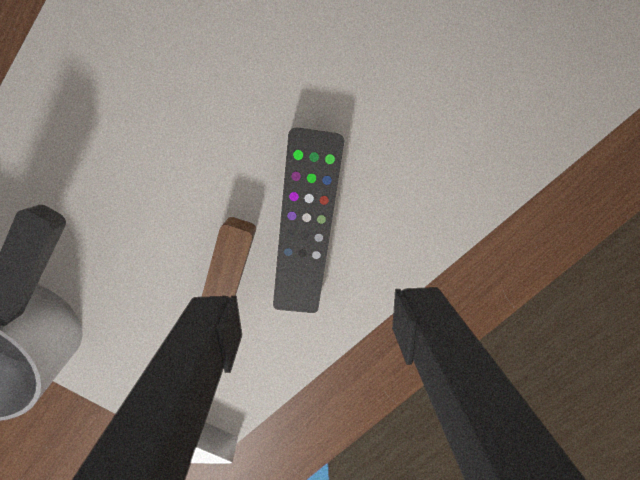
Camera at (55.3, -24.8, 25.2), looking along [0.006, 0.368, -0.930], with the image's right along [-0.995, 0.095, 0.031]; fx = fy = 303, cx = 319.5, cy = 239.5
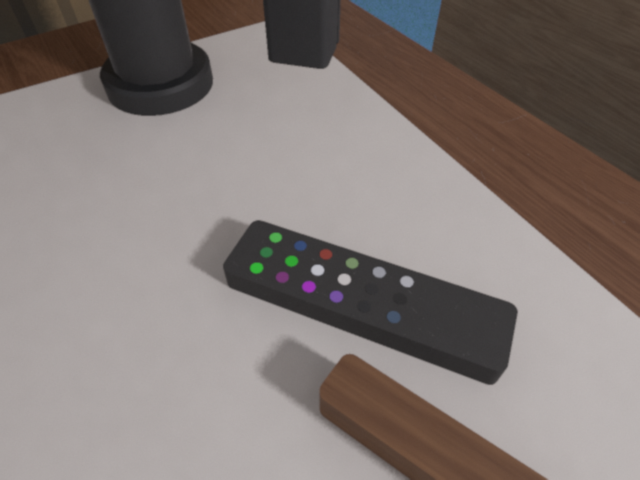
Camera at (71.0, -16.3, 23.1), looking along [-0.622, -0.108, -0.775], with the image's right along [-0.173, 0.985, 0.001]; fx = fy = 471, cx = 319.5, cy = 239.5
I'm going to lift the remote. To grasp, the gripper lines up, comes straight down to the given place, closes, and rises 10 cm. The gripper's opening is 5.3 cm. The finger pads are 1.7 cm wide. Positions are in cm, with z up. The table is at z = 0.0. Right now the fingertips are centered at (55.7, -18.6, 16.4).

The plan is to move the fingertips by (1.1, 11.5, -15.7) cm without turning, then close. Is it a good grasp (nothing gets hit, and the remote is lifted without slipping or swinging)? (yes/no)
no

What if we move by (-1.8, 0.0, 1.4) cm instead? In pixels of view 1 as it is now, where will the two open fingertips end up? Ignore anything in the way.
(289, 337) and (463, 329)

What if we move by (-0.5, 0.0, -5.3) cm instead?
(272, 251) and (376, 247)
